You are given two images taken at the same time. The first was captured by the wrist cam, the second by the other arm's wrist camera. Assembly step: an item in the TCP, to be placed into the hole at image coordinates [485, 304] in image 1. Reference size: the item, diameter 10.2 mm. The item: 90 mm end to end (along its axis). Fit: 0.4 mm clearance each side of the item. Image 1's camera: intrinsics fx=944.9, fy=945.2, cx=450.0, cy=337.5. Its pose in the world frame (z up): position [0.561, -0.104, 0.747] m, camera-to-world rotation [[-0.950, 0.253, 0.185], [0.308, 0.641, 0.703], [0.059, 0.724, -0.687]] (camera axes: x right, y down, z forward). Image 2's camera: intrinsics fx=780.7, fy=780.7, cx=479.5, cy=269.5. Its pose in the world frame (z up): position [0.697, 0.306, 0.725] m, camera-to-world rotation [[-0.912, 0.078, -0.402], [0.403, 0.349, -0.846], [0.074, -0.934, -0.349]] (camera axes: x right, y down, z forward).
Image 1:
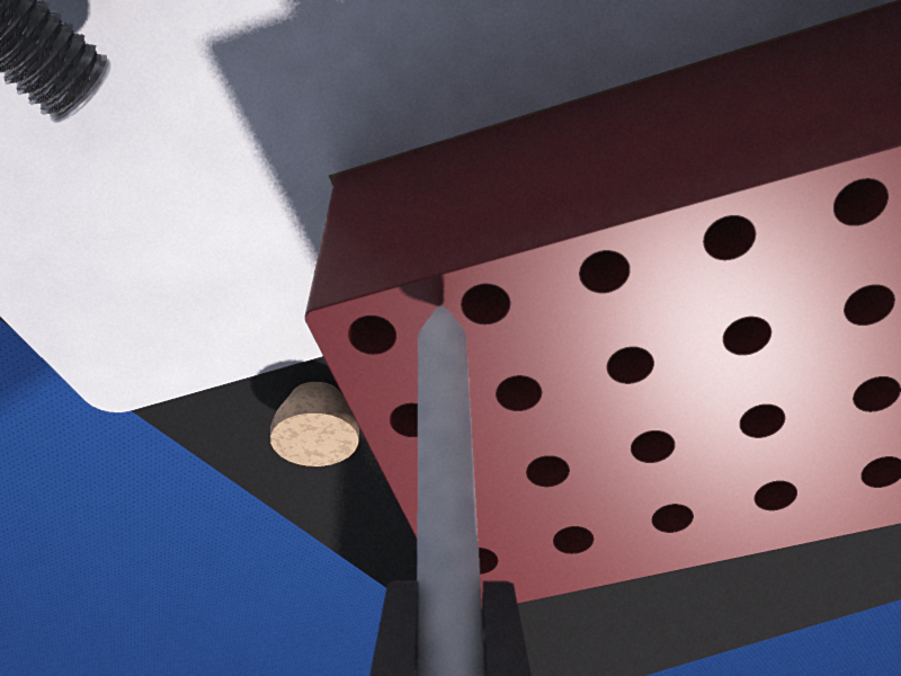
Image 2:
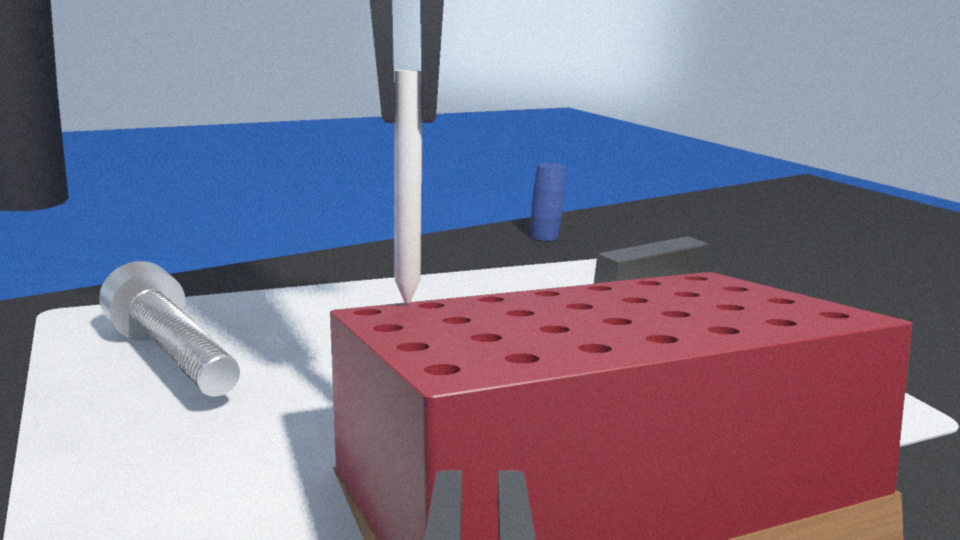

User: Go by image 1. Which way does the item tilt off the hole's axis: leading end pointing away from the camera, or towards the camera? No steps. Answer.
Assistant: towards
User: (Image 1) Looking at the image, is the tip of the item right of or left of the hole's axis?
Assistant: left
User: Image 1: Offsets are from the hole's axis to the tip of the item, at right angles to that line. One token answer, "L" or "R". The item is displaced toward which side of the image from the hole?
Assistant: L
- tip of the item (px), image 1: (441, 310)
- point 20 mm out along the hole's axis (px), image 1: (488, 360)
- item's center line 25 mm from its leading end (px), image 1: (443, 391)
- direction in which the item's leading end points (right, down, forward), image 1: [-0.02, -0.66, 0.75]
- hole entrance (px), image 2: (431, 305)
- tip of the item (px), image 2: (407, 302)
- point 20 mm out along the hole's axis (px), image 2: (430, 256)
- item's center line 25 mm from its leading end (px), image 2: (407, 241)
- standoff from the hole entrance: 1.7 mm
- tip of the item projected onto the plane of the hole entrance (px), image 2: (407, 306)
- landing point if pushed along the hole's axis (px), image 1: (441, 305)
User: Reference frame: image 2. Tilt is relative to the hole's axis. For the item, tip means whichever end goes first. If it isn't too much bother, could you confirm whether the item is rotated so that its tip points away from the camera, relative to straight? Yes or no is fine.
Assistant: Yes
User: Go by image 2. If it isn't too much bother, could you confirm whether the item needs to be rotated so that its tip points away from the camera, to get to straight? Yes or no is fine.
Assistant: No
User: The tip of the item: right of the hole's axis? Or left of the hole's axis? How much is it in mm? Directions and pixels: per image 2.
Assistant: 9.6 mm left
